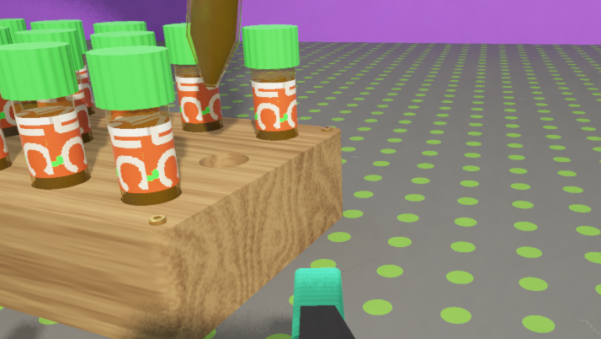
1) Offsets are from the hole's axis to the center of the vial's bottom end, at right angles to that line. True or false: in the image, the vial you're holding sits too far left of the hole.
True

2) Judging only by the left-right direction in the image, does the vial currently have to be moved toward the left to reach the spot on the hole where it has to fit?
No

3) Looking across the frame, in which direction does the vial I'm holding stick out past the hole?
To the left.

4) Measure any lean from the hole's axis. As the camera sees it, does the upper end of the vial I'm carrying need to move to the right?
No

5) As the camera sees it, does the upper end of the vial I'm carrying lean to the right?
Yes

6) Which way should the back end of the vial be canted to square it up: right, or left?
It should be canted left.
